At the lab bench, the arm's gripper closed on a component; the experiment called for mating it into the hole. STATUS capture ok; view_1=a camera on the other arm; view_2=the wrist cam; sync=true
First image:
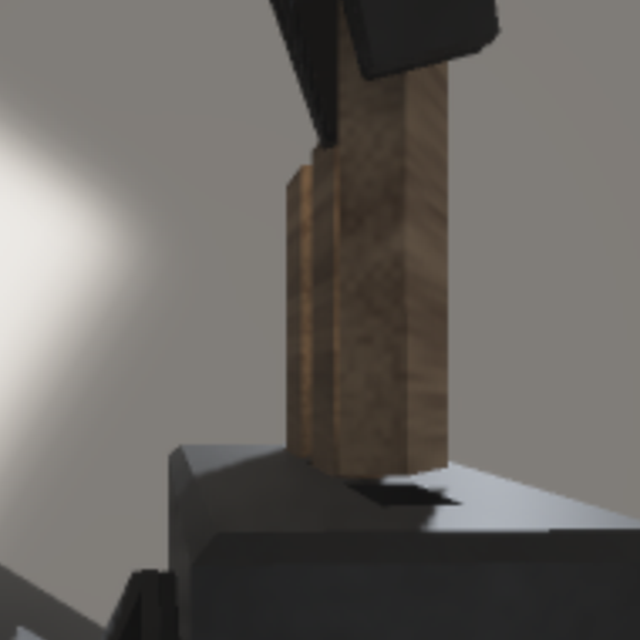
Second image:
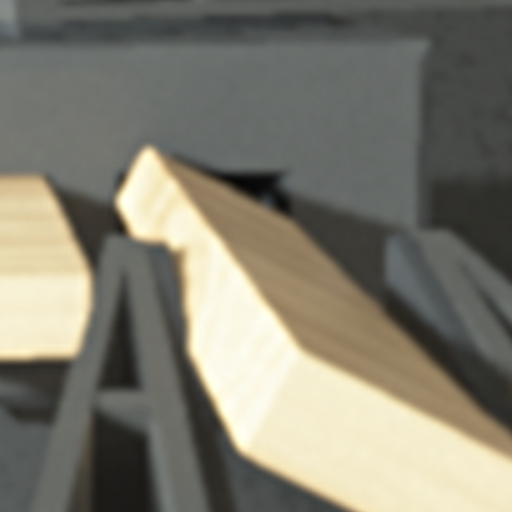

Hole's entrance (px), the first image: (398, 493)
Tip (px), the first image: (396, 470)
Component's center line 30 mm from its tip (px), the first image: (396, 144)
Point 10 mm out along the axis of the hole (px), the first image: (398, 384)
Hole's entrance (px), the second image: (205, 207)
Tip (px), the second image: (205, 212)
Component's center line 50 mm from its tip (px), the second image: (321, 362)
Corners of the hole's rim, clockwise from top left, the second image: (118, 173), (289, 169), (290, 240), (119, 245)
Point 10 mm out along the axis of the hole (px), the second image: (225, 228)
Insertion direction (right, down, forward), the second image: [-0.08, -0.06, 1.00]
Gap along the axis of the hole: 2.0 mm
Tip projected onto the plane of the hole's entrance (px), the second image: (201, 208)
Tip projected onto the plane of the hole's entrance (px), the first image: (396, 492)
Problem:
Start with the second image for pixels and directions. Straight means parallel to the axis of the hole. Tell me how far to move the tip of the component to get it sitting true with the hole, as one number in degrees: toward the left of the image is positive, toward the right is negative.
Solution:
2°
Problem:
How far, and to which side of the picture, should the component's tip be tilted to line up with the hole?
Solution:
2° to the left
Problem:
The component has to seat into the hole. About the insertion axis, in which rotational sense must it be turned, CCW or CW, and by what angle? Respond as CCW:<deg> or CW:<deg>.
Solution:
CCW:28
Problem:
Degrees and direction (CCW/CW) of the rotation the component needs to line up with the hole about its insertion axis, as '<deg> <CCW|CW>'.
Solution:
28 CCW
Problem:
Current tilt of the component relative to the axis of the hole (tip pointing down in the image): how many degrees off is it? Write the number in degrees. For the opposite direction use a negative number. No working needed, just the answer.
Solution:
0
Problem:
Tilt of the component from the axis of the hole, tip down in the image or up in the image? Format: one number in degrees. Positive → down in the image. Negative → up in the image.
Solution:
0
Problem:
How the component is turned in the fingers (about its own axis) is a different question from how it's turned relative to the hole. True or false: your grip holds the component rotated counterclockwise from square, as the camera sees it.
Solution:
False
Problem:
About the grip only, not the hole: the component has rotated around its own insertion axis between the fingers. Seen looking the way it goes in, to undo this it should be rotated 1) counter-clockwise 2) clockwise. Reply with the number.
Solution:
1
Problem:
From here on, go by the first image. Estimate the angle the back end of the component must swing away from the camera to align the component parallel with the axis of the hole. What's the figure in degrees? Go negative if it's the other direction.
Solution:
-2
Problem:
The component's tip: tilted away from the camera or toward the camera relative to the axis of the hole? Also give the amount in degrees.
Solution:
Toward, 2°
